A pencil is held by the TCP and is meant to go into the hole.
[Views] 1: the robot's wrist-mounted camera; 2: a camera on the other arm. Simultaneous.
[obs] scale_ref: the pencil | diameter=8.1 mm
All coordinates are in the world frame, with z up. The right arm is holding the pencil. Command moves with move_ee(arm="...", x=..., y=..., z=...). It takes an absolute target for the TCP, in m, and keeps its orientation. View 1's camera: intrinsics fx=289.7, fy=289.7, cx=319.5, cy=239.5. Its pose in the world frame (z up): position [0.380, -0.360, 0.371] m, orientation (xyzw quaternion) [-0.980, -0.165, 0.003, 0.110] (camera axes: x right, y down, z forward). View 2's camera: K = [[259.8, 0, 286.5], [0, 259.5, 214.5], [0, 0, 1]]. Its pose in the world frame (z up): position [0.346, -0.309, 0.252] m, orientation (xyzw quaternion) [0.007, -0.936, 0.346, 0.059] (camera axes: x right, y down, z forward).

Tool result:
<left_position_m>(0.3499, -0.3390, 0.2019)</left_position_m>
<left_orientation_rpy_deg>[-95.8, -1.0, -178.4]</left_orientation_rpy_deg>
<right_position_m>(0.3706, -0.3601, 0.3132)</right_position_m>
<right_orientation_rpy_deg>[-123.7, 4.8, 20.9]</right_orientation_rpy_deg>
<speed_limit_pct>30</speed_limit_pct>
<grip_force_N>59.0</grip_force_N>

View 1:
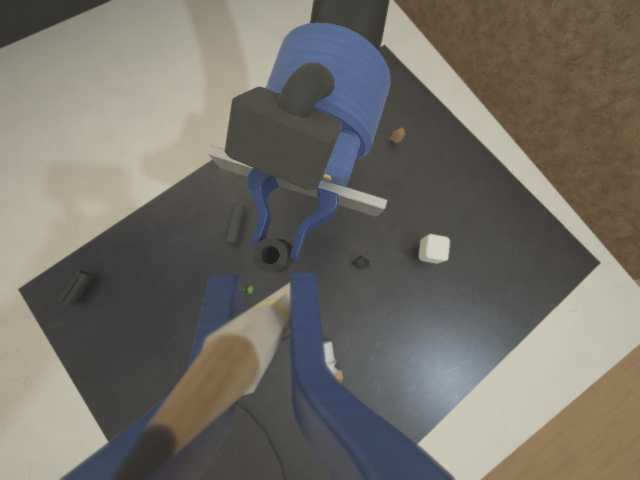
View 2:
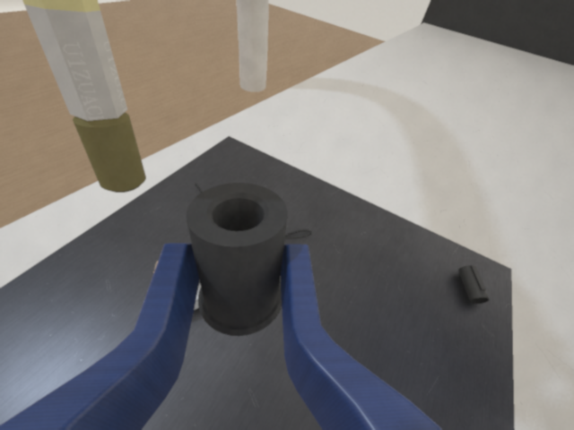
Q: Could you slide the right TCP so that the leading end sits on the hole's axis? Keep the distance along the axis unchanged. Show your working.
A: Now at (0.3706, -0.3601, 0.3132)
Move by (-0.0232, 0.0065, 0.0016)
x: 0.3706 - 0.0232 = 0.3474
y: -0.3601 + 0.0065 = -0.3536
z: 0.3132 + 0.0016 = 0.3148
So: move_ee(arm="right", x=0.3474, y=-0.3536, z=0.3148)
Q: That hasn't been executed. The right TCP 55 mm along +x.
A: move_ee(arm="right", x=0.4256, y=-0.3601, z=0.3132)
